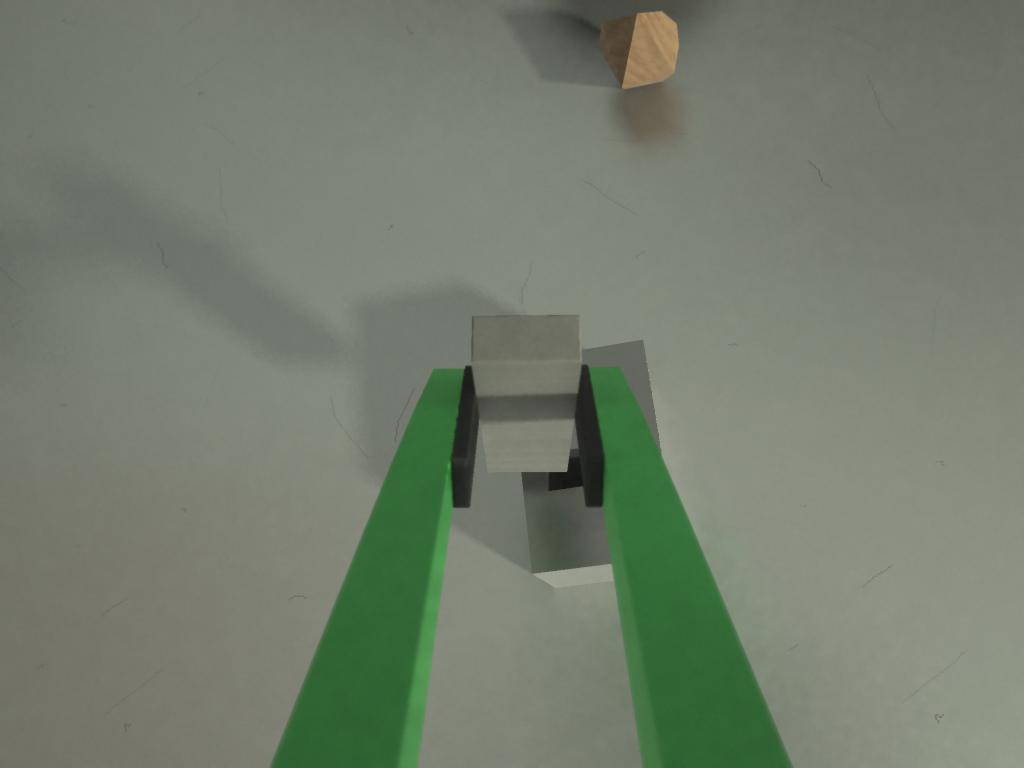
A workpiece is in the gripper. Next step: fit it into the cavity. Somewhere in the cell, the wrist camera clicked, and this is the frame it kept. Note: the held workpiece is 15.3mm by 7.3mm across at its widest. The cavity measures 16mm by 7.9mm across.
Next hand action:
Swing the workpiece's back end 11° to the left and 4° toward the bottom of the picture, pivoting on its tip. Turn it 5° anticlockwise, as seen from its back end. Shift the workpiece 10.1 mm to the right and 0.8 mm toward the bottom of the picture. Then push it straight in.
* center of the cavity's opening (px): (584, 466)
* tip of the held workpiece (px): (527, 454)
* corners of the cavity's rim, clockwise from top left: (543, 453), (621, 441), (626, 480), (548, 491)
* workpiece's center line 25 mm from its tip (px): (526, 407)
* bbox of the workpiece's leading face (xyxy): [487, 436, 567, 472]
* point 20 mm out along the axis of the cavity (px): (571, 441)
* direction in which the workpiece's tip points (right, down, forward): [0.02, 0.39, 0.92]

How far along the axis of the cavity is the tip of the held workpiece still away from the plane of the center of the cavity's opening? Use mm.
Unclear from nearly end-on: roughly 0 to 19 mm. A side view would help.
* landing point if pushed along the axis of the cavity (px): (535, 464)
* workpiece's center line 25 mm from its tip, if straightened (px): (499, 419)
